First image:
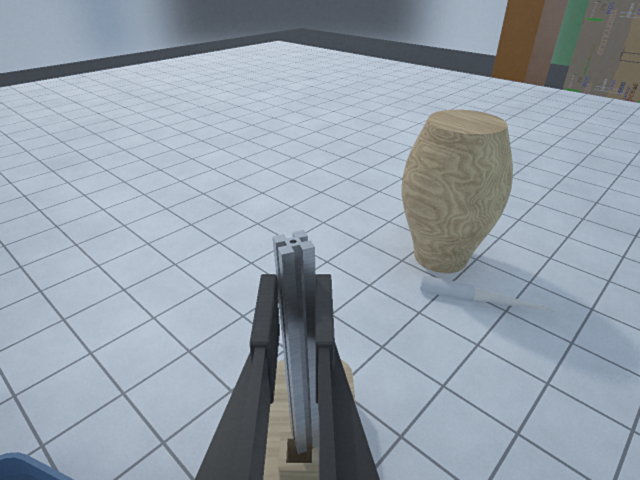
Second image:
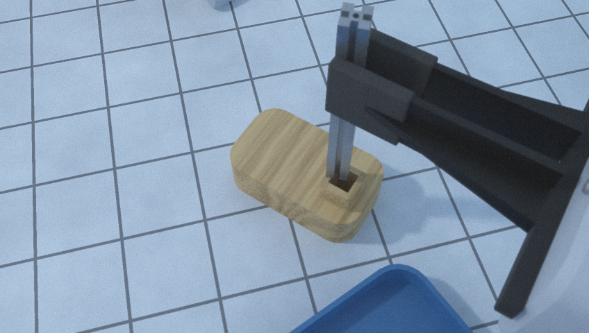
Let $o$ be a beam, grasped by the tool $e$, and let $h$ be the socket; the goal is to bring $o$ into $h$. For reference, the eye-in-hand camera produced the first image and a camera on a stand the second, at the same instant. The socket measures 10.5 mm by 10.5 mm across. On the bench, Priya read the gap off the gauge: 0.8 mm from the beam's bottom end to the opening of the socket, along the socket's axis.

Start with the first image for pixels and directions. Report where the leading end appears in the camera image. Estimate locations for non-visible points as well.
x=305, y=439

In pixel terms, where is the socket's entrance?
x=299, y=450

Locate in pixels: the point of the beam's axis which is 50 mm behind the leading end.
x=300, y=357

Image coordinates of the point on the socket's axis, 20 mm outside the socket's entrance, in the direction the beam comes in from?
x=298, y=421

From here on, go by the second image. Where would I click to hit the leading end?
x=338, y=169

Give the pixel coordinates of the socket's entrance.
x=343, y=179

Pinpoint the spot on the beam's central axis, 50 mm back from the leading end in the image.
x=345, y=108

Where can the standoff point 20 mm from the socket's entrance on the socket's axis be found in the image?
x=347, y=156

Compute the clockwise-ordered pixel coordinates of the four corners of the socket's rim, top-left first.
x=339, y=165, x=358, y=176, x=347, y=192, x=328, y=182

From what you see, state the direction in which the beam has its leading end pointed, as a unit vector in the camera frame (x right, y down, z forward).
[0.01, 0.49, 0.87]

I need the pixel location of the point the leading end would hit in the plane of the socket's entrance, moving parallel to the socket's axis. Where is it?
x=338, y=170

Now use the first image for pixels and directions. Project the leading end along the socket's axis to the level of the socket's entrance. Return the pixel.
x=305, y=440

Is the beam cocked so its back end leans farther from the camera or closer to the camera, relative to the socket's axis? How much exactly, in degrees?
0°

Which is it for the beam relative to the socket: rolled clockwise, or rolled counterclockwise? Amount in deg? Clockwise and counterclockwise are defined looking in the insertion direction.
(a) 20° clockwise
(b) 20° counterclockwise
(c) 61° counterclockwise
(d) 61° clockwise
b

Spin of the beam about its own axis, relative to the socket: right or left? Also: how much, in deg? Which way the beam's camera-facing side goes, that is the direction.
Right, 20°

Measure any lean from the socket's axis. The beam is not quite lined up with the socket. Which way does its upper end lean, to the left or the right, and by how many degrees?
To the left, 2°

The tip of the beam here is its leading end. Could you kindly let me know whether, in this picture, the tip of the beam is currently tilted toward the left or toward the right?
The tip is tilted toward the right.

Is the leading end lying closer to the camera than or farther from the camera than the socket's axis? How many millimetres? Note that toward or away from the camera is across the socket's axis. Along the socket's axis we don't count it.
Farther, 4.4 mm

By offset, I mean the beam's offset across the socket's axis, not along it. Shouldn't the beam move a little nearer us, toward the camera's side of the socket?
Yes

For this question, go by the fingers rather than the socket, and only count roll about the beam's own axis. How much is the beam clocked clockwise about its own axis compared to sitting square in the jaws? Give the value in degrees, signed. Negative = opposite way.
-20

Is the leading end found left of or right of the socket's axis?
Right

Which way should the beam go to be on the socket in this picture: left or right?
left
